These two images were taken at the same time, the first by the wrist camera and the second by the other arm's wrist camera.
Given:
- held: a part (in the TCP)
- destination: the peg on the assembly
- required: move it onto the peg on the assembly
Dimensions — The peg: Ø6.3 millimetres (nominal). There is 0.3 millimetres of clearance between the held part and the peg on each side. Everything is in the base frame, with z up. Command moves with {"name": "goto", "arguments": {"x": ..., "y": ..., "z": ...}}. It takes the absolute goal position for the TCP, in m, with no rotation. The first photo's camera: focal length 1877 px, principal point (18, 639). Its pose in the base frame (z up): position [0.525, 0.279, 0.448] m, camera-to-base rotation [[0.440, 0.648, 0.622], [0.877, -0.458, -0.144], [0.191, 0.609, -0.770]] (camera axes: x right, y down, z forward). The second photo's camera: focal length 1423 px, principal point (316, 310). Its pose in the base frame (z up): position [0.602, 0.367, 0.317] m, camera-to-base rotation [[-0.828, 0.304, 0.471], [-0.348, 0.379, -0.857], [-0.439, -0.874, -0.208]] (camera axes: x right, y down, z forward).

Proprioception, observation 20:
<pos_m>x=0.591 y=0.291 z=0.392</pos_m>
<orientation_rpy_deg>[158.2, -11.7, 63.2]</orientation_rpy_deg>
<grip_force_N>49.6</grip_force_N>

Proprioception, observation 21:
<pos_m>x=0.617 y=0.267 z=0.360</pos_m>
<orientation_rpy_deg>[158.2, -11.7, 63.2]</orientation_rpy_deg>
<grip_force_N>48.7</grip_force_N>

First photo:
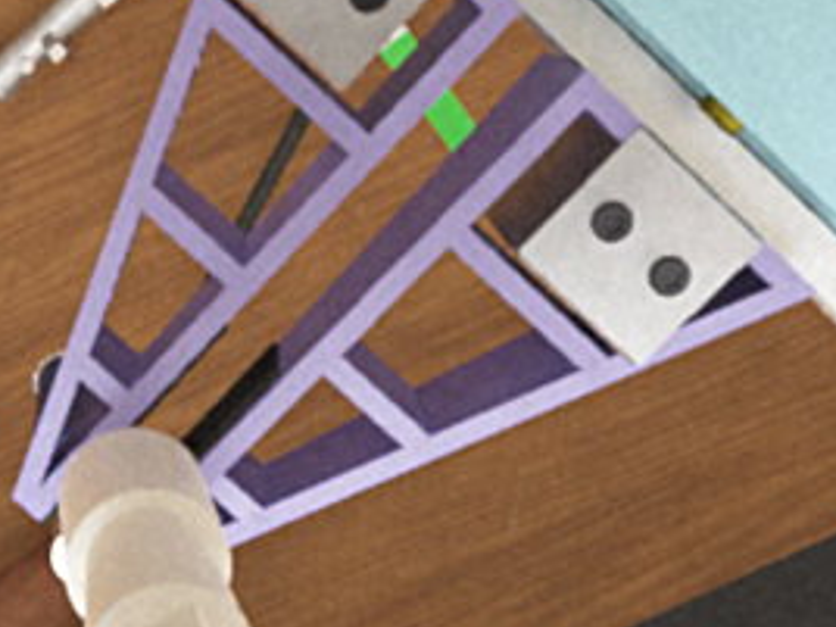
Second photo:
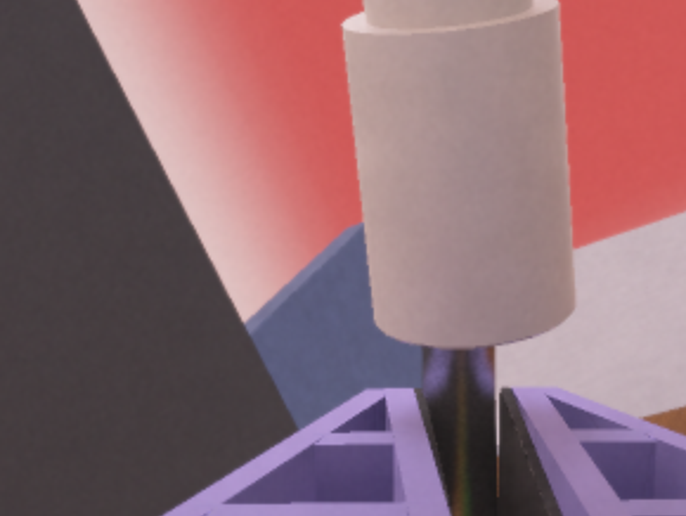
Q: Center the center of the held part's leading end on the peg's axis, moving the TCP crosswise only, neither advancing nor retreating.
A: {"name": "goto", "arguments": {"x": 0.620, "y": 0.259, "z": 0.361}}
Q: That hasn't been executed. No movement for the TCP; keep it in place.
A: {"name": "goto", "arguments": {"x": 0.617, "y": 0.267, "z": 0.360}}
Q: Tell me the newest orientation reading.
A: [158.2, -11.7, 63.2]
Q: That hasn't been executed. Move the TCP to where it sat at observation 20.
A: {"name": "goto", "arguments": {"x": 0.591, "y": 0.291, "z": 0.392}}
